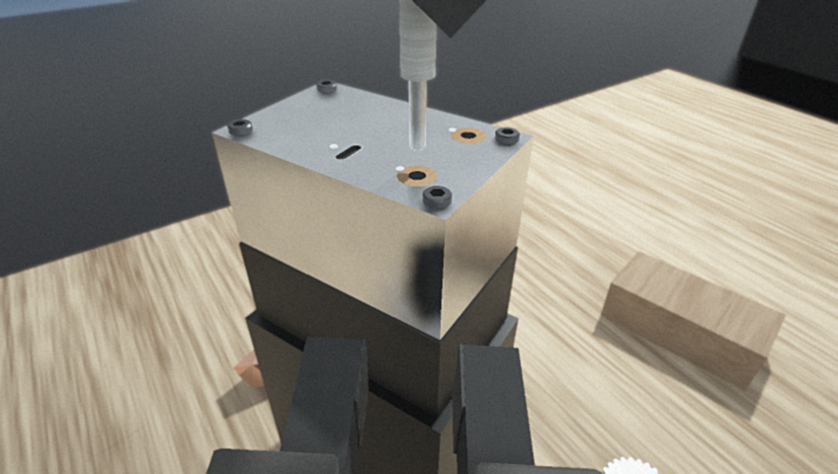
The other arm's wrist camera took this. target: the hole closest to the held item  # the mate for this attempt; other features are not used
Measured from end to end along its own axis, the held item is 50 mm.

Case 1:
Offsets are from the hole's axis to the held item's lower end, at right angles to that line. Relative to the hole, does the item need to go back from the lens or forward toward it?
Forward toward the lens, 4.5 mm.
